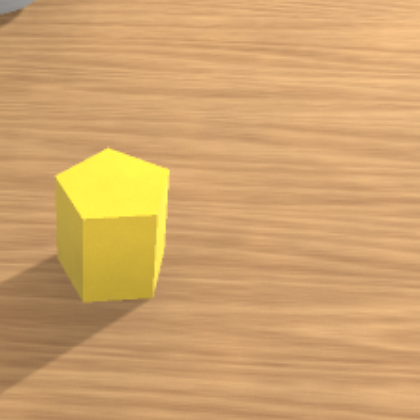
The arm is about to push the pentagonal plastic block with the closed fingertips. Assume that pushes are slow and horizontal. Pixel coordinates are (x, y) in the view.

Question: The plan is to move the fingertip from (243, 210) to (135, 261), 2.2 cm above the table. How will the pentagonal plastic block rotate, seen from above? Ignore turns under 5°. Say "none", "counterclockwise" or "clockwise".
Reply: clockwise
